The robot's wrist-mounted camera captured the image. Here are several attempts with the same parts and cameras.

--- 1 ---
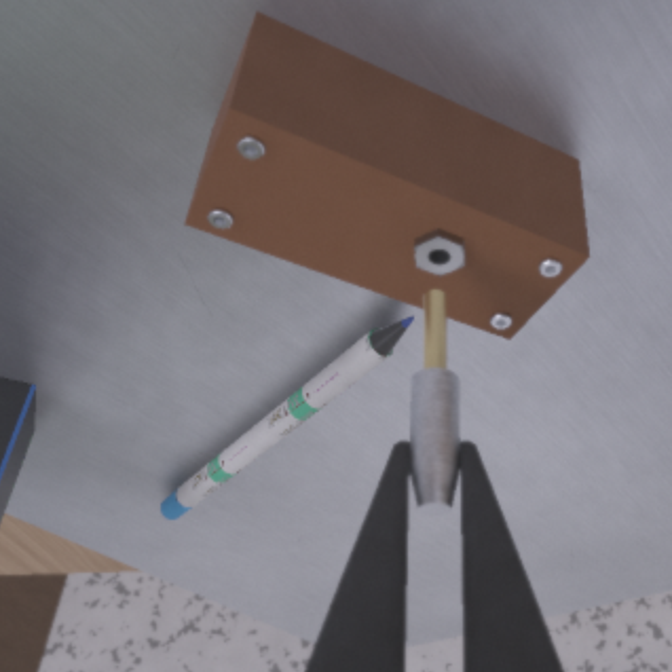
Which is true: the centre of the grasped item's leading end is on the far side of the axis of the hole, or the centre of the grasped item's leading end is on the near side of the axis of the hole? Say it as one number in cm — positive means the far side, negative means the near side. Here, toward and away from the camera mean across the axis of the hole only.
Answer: -0.23

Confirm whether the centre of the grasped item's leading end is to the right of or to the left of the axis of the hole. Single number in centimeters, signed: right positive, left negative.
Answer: -0.05

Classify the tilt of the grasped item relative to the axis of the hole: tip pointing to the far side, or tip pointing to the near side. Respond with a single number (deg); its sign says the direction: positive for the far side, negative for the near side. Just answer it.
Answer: -5

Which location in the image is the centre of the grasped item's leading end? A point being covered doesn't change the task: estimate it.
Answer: [435, 293]

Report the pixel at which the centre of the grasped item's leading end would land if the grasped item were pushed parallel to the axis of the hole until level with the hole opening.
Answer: [437, 248]

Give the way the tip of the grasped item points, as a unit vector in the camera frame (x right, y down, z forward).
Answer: [-0.01, -0.85, 0.53]

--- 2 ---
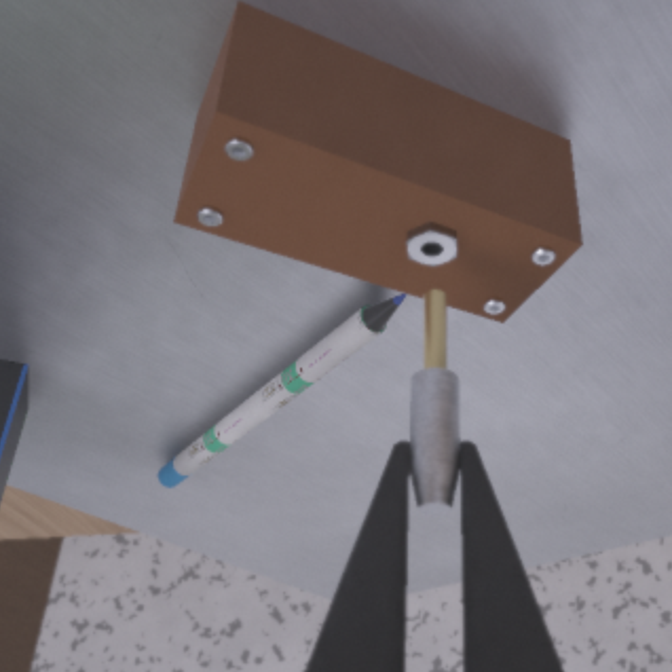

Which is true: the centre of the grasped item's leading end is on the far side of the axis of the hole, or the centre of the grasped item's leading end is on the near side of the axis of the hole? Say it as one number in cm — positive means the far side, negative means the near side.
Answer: -0.19

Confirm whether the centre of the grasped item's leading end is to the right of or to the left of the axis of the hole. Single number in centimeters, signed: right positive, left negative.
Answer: 0.06

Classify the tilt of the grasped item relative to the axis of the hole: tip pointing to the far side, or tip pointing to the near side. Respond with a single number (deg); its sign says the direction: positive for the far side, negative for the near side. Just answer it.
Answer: 0

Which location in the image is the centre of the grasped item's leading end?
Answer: [435, 293]

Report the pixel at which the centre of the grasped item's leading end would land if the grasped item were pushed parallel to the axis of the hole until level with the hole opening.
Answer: [435, 242]

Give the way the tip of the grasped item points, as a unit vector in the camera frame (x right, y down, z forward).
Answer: [-0.01, -0.85, 0.53]

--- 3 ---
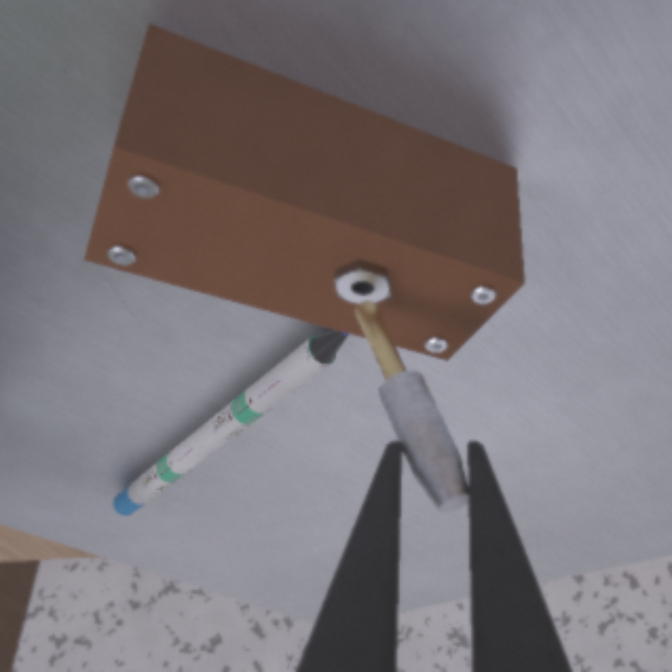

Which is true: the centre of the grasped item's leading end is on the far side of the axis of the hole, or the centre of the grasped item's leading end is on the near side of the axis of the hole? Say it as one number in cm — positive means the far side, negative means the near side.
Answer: 0.29

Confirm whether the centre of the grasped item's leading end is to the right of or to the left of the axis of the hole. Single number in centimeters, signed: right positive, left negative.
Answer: 0.05

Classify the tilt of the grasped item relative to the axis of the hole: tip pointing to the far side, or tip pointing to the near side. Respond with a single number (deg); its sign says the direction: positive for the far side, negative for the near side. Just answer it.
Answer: 3

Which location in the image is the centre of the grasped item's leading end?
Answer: [364, 305]

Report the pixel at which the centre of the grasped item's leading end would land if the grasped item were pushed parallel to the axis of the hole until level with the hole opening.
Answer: [364, 297]

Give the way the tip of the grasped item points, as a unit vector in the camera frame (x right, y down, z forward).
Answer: [-0.39, -0.77, 0.50]

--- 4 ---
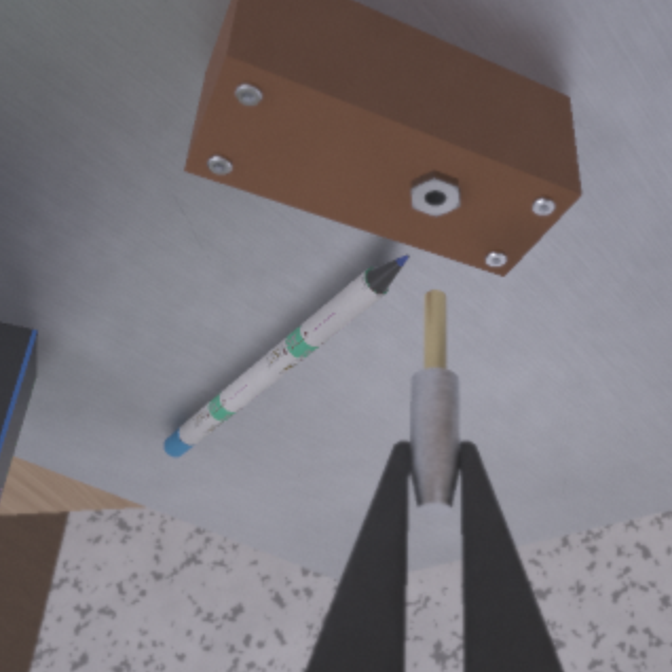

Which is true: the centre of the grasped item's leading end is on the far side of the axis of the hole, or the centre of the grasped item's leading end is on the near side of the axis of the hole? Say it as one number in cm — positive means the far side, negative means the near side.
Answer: 0.00

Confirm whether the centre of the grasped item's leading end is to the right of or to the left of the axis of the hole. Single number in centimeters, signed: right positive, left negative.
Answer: 0.00

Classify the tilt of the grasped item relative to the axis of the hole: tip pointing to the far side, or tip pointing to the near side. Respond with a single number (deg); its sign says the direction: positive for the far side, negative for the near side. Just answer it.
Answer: 0

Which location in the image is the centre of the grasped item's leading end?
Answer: [435, 293]

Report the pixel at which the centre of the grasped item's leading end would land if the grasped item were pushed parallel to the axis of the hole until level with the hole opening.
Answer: [435, 198]

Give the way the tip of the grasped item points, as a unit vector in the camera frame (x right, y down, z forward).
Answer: [-0.01, -0.85, 0.53]

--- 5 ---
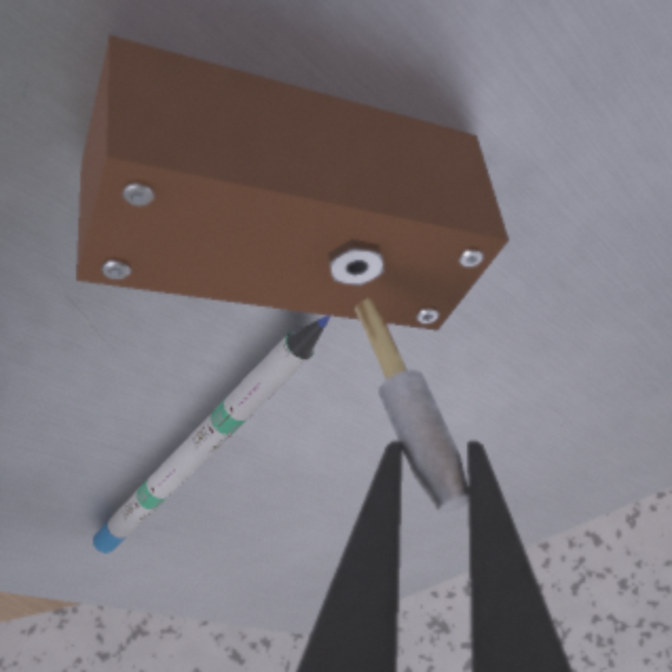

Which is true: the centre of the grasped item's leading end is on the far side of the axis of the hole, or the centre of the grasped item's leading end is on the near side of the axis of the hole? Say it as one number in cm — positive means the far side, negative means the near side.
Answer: 0.14

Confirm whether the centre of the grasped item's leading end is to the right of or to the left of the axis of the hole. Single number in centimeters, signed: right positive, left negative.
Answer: 0.02

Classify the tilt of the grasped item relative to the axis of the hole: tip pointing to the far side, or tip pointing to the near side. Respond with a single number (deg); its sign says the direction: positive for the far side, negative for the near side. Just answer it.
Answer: 0

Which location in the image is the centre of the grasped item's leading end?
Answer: [364, 303]

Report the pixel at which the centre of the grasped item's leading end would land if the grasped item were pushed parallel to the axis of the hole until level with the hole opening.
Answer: [359, 272]

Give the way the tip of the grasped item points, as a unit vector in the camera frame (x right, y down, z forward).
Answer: [-0.38, -0.78, 0.49]

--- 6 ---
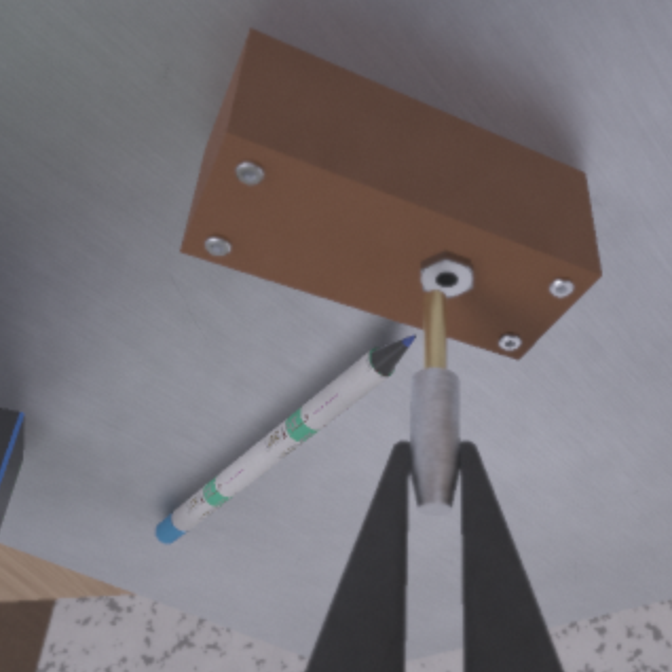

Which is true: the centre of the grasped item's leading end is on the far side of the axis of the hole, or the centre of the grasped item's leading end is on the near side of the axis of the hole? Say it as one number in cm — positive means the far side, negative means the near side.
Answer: -0.03

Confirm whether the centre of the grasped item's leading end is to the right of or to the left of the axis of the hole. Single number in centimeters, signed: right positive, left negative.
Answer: -0.21

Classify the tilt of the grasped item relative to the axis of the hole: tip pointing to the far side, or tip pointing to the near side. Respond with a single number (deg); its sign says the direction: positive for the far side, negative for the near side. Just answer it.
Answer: -5

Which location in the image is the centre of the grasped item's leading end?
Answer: [435, 293]

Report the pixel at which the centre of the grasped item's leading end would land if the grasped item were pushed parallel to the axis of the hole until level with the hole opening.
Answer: [435, 278]

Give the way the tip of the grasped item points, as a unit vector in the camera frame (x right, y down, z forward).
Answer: [-0.01, -0.85, 0.53]

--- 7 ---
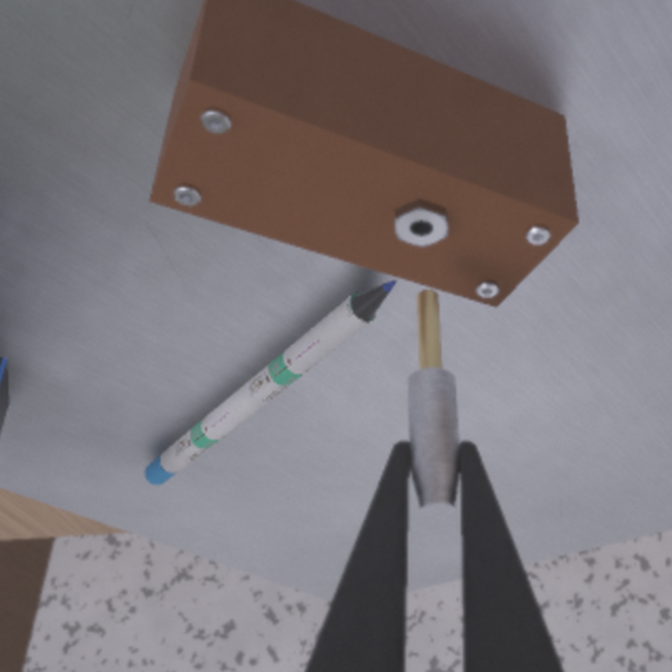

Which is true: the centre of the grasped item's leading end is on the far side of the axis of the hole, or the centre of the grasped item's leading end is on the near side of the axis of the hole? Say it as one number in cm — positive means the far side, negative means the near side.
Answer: 0.57

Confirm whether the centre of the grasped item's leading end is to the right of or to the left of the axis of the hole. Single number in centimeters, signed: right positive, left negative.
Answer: 0.10

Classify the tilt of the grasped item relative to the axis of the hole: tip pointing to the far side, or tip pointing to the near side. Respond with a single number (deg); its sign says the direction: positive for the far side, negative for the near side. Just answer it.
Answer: 0

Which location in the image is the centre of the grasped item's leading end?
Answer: [427, 293]

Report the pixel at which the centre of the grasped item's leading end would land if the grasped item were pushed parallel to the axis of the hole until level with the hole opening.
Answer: [427, 248]

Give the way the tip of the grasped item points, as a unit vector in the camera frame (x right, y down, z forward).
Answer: [-0.05, -0.84, 0.53]

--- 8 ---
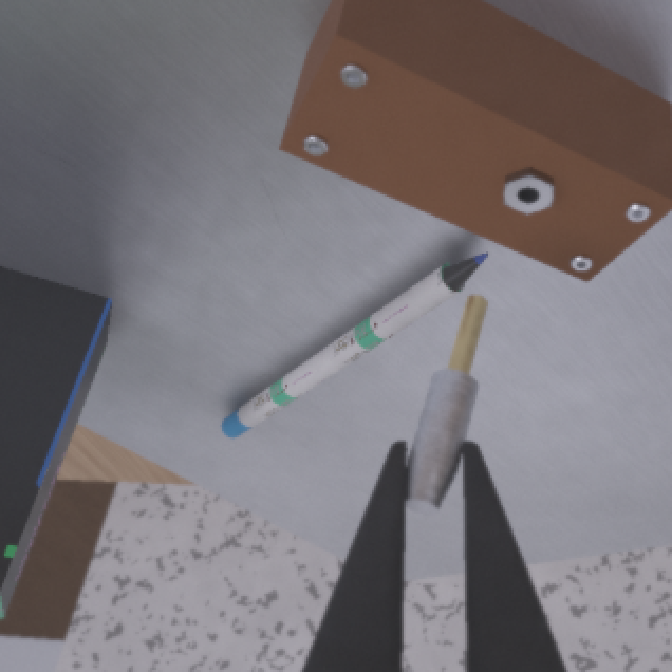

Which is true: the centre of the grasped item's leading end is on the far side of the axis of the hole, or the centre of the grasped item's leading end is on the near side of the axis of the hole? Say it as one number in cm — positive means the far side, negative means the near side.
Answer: 0.32

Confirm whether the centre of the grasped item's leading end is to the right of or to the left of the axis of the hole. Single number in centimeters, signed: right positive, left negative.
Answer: -0.78

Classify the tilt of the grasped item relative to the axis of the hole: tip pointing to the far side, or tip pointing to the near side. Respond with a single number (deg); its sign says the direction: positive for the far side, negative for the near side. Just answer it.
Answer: 1

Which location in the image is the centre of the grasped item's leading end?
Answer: [477, 299]

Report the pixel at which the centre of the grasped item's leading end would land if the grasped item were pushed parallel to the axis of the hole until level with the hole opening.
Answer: [486, 204]

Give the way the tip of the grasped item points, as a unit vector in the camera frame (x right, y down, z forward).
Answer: [0.23, -0.81, 0.53]
